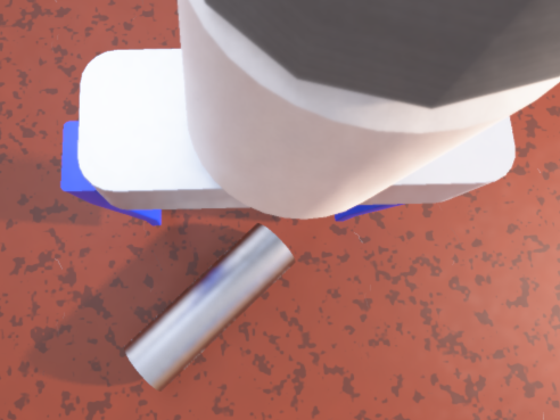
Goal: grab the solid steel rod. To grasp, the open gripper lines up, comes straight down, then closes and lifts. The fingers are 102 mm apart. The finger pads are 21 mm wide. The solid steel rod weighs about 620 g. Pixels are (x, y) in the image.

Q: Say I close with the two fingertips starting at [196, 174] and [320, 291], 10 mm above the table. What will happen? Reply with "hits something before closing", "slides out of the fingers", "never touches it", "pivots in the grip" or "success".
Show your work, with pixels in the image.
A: Way in: clear.
The fingers overlap it by 22 mm from their tips.
Width at the pads: 31 mm
Once gripped, the pads press on it head-on.
Weight: about 620 g
Center of mass: [211, 303], 48 mm horizontally from the middle of where it's gripped
That's more twist than the pads can resist.
Answer: pivots in the grip
